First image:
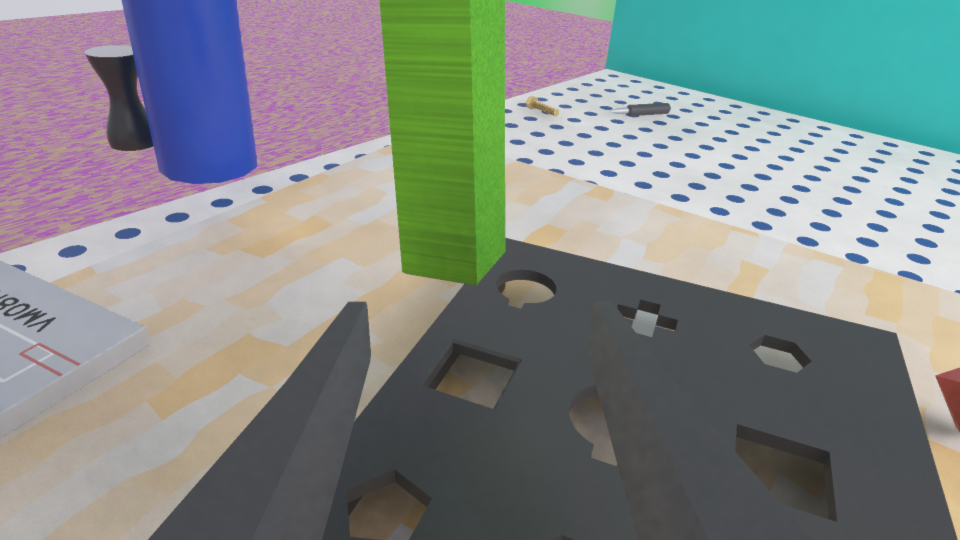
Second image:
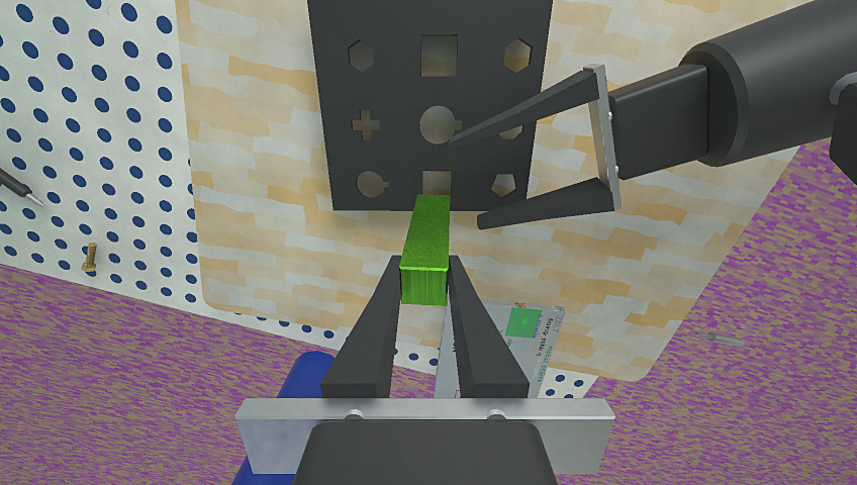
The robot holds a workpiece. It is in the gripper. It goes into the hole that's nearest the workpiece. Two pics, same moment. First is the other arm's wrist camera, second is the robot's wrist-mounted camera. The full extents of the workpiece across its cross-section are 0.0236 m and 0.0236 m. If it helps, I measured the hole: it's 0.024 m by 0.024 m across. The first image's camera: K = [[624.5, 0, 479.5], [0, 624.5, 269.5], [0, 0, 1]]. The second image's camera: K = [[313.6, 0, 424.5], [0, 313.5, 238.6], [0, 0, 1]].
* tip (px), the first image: (455, 264)
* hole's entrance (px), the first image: (471, 371)
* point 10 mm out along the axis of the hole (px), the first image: (473, 347)
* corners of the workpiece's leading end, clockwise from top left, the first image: (406, 274), (438, 245), (501, 255), (475, 285)
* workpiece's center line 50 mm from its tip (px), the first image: (448, 95)
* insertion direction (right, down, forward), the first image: [-0.06, 0.85, 0.53]
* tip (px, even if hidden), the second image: (433, 209)
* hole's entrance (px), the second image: (437, 185)
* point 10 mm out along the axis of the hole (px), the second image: (437, 188)
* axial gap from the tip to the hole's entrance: 36.6 mm
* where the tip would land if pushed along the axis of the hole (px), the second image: (433, 195)
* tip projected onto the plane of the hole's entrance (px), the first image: (451, 358)

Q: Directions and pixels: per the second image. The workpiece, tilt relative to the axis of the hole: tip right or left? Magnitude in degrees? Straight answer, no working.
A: right, 4 degrees

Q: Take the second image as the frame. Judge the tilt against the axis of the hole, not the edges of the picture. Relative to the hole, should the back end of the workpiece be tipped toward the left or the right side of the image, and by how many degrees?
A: Toward the right side, 4 degrees

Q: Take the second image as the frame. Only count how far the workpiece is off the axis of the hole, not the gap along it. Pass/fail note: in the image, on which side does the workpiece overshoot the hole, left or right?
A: Left

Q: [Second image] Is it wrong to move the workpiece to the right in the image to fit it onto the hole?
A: No

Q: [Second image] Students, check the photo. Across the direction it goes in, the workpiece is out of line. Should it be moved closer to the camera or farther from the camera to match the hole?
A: Closer

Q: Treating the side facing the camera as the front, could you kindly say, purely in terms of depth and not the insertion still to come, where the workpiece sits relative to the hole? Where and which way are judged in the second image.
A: Behind it

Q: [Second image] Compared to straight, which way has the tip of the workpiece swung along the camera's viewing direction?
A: Toward the camera

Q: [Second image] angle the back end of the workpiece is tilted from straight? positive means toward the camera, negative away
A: -6°

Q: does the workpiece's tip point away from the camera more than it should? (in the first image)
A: no

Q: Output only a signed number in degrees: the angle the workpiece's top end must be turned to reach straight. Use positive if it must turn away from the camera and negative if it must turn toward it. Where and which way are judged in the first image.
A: -6
